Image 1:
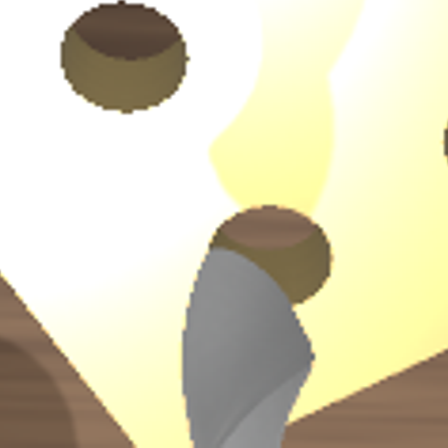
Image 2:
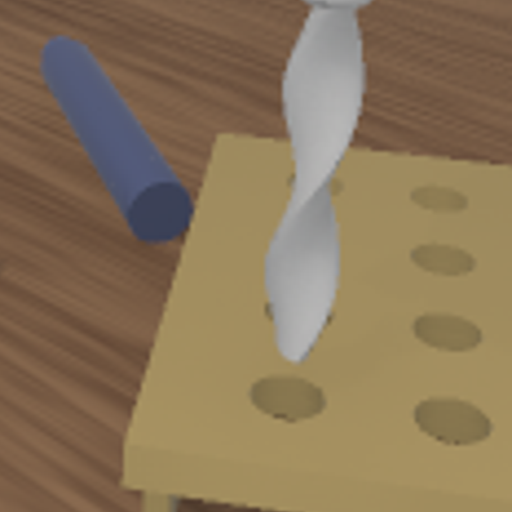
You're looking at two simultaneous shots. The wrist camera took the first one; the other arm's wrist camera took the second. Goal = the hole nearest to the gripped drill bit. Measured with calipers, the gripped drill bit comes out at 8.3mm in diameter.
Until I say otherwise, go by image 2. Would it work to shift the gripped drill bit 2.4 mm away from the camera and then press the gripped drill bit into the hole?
No. That move goes the wrong way. Tilt the gripped drill bit's back end 4° toward the camera, pivoting on its leading end. Shift the gripped drill bit 2.4 mm toward the camera. Then slide it straight in.
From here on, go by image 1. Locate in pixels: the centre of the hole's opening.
[269, 258]
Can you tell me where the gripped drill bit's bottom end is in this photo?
[250, 293]
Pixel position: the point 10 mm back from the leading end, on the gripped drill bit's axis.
[245, 407]
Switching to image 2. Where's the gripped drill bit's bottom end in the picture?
[292, 343]
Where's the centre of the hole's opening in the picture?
[287, 397]
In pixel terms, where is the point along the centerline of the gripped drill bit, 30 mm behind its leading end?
[323, 88]
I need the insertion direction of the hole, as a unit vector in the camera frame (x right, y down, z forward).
[-0.04, 0.87, 0.49]
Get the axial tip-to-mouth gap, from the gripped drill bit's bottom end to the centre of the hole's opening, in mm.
5.6 mm
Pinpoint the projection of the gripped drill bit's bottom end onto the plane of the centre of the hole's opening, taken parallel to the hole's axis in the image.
[287, 384]
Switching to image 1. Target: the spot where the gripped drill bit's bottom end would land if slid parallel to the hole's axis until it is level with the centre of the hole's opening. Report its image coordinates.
[248, 233]
